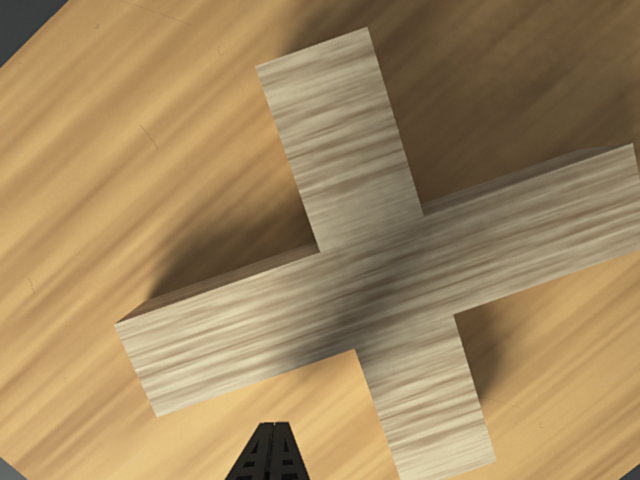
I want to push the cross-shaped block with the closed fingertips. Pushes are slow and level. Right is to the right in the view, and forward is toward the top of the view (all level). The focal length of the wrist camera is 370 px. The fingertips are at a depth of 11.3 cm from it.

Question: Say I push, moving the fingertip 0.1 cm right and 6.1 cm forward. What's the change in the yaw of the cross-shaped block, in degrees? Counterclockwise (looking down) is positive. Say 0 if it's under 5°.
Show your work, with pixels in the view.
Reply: The push goes from (274, 435) to (275, 236).
In the view, it goes mostly up.
The center of mass is at (380, 275). Projected to the push's height, it's at (384, 279).
The push's line passes left of the center of mass.
Pushing up, left of the center of mass, turns it clockwise.
Answer: -30
